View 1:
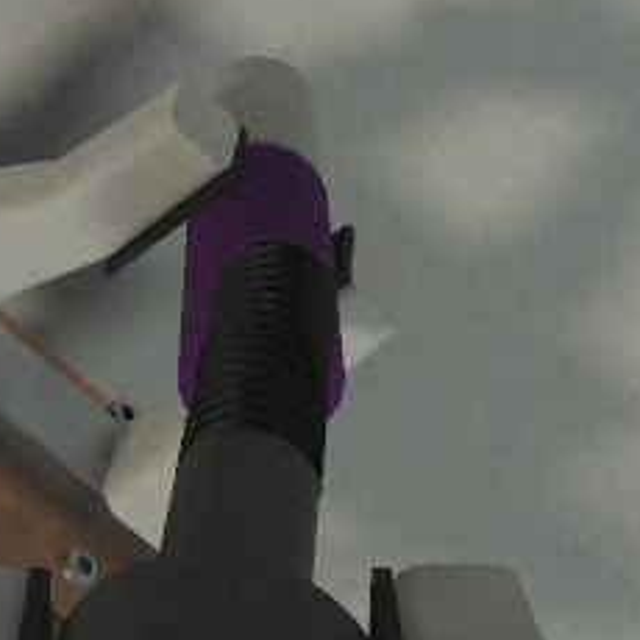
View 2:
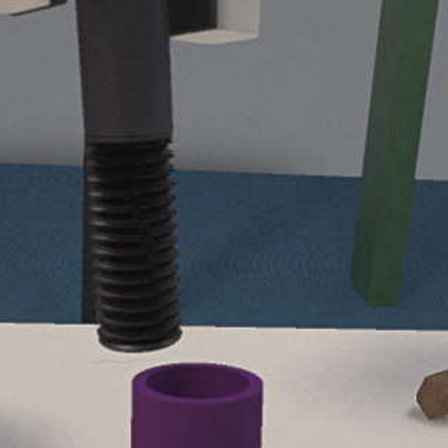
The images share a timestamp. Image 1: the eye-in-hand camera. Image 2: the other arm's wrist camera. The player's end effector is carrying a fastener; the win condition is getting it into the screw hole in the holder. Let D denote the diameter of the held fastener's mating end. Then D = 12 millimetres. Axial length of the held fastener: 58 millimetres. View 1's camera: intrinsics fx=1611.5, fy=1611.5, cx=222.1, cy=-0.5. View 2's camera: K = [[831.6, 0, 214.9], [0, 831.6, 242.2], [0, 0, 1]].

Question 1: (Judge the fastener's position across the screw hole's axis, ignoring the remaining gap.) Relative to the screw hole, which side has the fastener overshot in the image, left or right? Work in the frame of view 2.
Left

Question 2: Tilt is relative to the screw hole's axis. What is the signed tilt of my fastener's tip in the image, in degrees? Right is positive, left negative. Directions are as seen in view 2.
3°

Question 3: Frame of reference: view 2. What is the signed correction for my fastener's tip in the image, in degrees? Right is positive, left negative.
-3°

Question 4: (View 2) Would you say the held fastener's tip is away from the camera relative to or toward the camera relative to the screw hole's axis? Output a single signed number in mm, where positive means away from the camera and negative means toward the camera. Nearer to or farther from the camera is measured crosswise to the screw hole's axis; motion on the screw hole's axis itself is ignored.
10.1

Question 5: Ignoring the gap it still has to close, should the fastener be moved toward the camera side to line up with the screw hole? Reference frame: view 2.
Yes

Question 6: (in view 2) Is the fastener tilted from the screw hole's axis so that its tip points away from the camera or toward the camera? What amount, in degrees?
5° away

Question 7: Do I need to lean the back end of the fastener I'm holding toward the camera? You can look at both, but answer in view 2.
No.

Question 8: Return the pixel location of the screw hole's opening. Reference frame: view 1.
(261,379)

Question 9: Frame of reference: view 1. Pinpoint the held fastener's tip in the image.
(276,287)

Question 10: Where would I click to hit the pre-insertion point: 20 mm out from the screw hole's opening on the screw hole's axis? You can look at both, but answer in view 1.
(263,515)

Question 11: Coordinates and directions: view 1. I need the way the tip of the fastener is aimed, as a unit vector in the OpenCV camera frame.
[0.11, -0.40, 0.91]

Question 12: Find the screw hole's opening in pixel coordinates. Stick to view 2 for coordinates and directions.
(197,381)

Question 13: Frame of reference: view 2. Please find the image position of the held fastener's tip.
(140,338)

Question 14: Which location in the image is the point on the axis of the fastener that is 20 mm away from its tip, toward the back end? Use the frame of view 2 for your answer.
(132,196)

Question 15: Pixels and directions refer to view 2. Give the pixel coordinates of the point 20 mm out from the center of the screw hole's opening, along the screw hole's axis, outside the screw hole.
(201,225)

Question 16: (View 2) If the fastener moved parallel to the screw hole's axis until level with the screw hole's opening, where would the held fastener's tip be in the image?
(140,358)

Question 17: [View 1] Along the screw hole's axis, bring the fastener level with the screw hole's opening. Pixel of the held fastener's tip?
(276,271)

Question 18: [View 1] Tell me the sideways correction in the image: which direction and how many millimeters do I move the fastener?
Left, 1.8 mm

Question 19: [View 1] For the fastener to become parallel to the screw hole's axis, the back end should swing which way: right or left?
right
